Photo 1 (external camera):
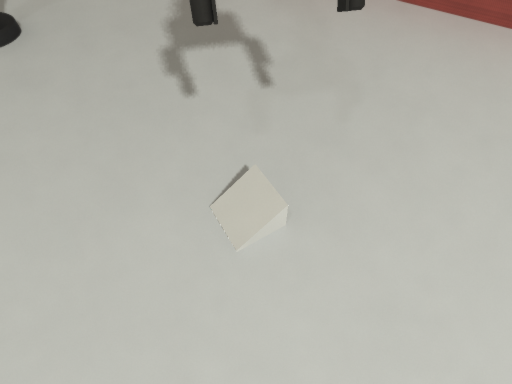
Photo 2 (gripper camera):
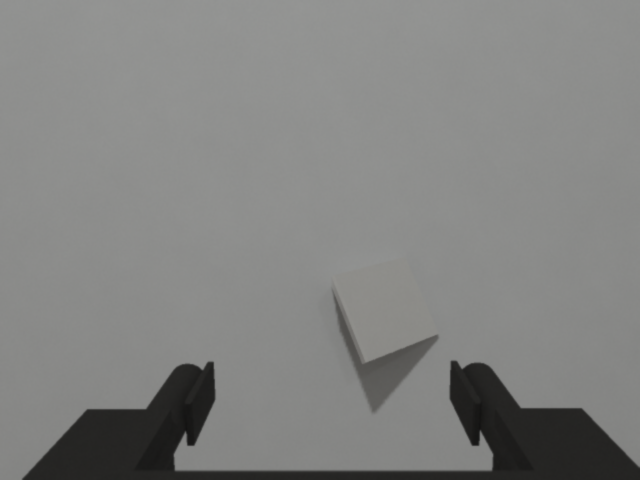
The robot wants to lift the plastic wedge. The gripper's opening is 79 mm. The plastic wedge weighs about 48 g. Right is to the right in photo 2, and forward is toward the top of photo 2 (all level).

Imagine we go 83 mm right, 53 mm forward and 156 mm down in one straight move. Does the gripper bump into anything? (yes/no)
yes
